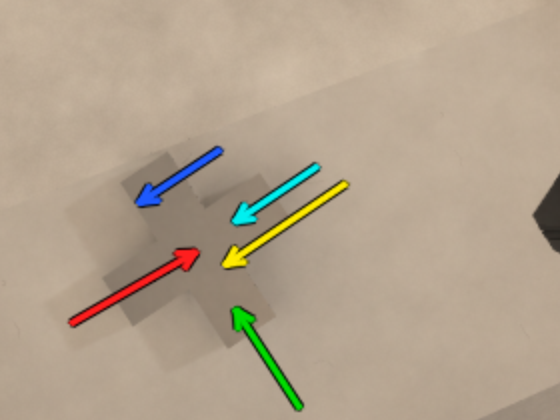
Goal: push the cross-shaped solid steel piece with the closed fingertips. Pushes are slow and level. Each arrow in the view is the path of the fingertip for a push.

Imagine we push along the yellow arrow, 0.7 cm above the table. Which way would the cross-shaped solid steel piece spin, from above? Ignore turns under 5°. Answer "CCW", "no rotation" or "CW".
CW
